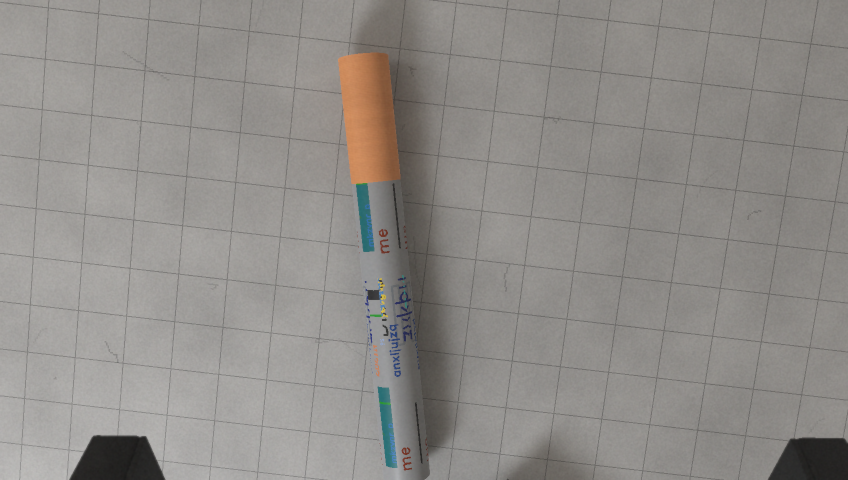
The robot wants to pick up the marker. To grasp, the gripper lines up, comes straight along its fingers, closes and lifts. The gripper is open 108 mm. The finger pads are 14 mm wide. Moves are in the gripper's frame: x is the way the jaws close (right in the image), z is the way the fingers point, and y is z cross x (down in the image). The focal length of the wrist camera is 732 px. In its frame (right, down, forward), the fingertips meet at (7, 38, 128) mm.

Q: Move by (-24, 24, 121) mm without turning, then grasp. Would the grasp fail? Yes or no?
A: No
